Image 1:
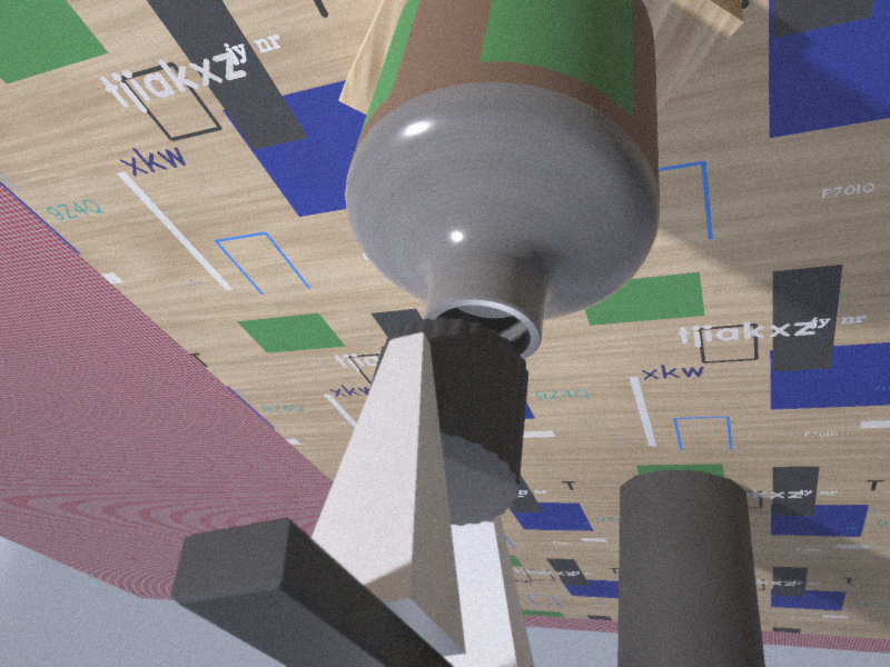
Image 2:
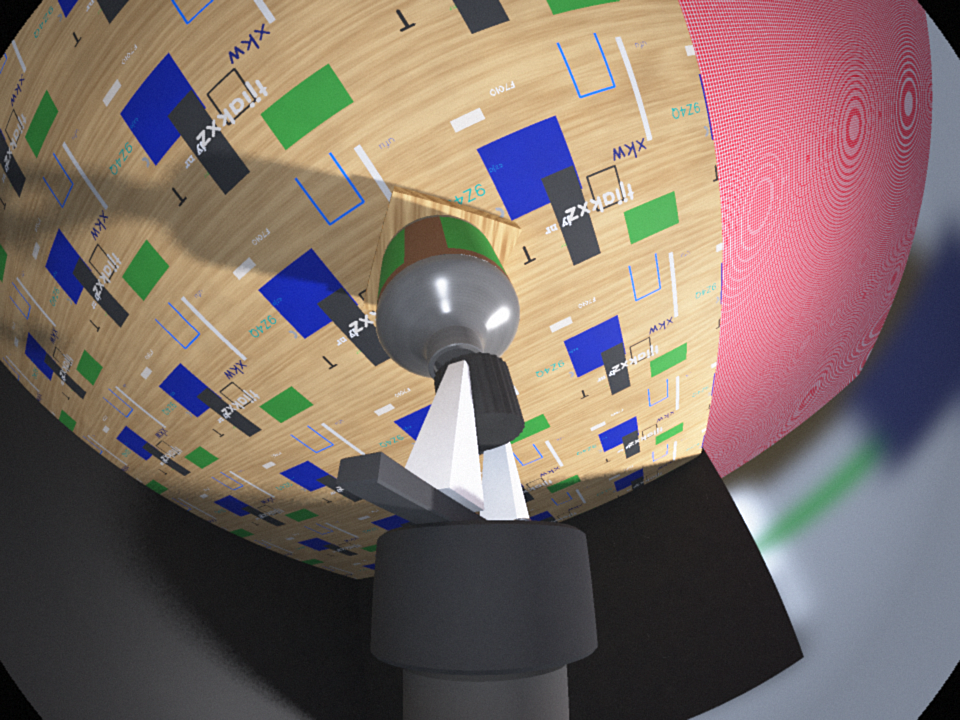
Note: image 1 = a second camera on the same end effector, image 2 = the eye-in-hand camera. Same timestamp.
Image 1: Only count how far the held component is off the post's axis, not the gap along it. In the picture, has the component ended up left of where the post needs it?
Yes
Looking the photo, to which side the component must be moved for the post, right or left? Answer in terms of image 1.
Right
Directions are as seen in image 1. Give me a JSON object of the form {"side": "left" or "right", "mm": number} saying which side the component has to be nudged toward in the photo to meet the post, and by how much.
{"side": "right", "mm": 4.4}
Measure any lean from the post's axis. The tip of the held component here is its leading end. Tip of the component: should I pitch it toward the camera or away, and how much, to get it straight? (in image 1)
Toward, 9°
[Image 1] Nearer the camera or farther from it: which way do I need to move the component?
Nearer the camera.
